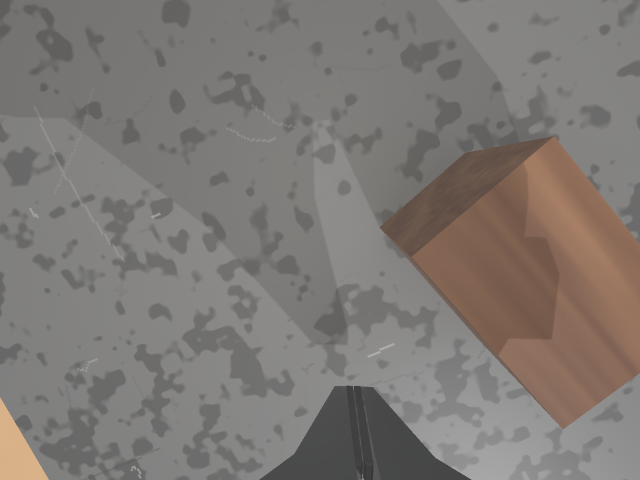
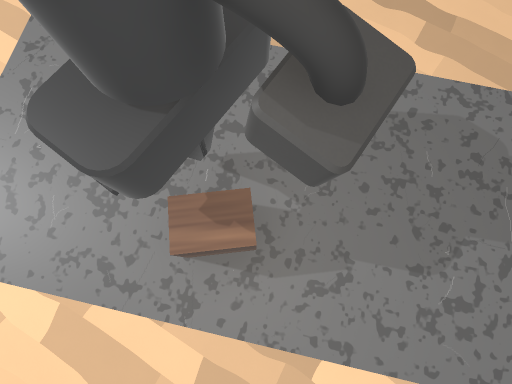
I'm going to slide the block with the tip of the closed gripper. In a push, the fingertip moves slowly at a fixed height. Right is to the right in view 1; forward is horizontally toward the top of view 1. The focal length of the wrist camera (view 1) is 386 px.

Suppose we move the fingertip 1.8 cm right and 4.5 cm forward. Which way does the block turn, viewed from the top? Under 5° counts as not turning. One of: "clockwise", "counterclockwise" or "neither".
clockwise
